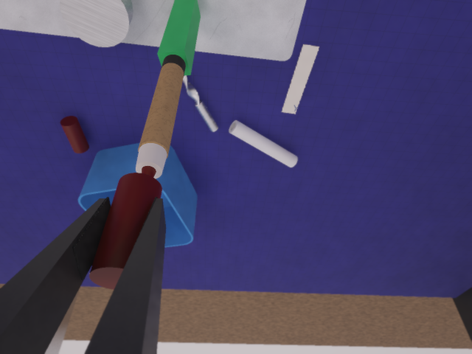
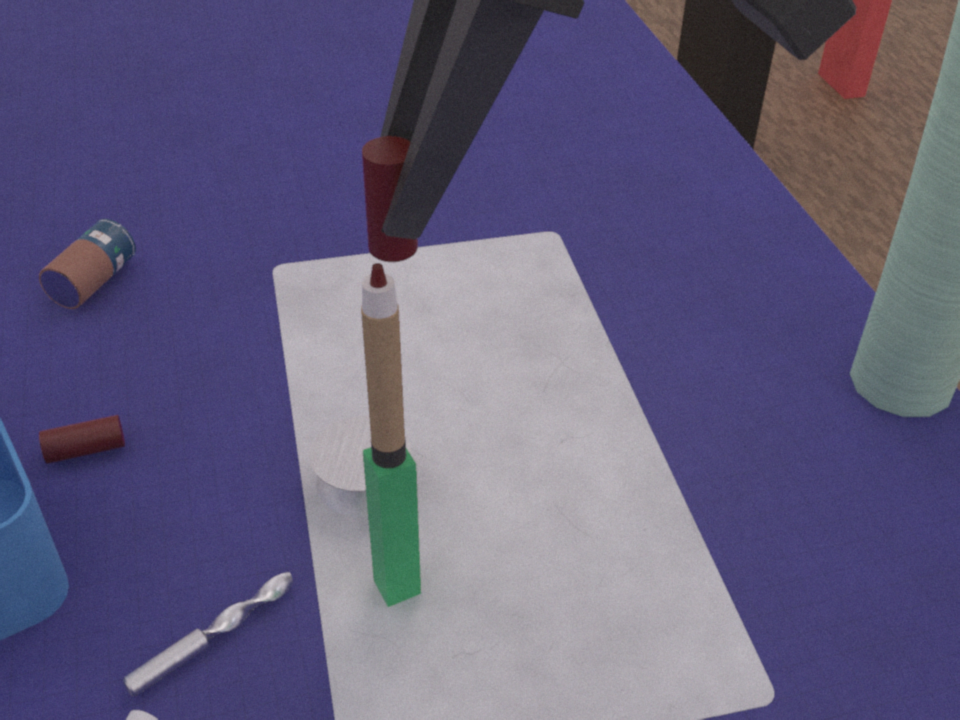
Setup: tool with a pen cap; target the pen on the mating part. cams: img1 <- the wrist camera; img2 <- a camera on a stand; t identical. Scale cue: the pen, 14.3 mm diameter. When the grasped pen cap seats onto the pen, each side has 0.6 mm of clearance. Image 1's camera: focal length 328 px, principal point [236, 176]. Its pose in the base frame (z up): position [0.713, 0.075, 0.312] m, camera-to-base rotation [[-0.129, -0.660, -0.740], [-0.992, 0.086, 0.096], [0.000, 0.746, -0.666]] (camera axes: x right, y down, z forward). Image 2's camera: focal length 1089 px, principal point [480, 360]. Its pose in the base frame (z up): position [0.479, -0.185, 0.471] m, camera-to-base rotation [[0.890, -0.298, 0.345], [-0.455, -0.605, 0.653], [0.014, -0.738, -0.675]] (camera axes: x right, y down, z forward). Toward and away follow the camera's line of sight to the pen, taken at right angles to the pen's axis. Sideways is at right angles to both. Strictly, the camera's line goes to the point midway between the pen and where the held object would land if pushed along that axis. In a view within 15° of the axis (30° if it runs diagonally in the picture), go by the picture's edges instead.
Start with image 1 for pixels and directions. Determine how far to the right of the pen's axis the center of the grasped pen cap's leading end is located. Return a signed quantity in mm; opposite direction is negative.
-1.9
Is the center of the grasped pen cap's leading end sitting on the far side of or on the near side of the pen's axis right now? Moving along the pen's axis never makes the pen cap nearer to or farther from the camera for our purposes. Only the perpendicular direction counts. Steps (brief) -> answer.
Image 1: leading end at [140, 186], pen at [145, 183]
Image 2: leading end at [393, 247], pen at [377, 266]
Let g be the gap along the axis, d the offset away from image 1's camera, and s the offset to the right in image 1
s ≈ -1.9 mm
In image 1 it looks 1.9 mm out along the axis: 0.78 g + 0.63 d = 1.9
In image 2 it looks 6.5 mm across the axis (right is positive): -0.99 d - 0.12 s = 6.5
Solving: g = 7.6 mm, d = -6.3 mm
=> Near side
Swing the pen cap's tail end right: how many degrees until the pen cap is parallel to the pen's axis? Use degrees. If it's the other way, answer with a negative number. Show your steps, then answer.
Leading end at [140, 186]
30 mm back along its center line: [125, 245]
If it were straight, that would be at [125, 245]
The difference has a component of 0.0 px right
At about 2.69 px/mm, that's 0.0 / 2.69 = 0.0 mm
Its tail end leans asin(0.0 / 30) = 0° that way
=> 0
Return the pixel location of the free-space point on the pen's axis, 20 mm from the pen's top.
[137, 218]
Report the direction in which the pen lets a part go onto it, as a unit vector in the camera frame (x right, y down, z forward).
[0.00, -0.75, 0.67]
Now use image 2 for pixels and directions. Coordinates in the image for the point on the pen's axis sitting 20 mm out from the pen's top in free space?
[374, 224]
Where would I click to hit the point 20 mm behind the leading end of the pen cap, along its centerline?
[391, 204]
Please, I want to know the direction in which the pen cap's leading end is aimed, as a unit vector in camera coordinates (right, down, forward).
[-0.01, 0.74, 0.67]
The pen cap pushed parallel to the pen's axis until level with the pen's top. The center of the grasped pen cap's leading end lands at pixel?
[393, 263]
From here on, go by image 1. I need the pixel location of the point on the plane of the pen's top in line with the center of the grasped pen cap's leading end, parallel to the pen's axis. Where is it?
[143, 174]
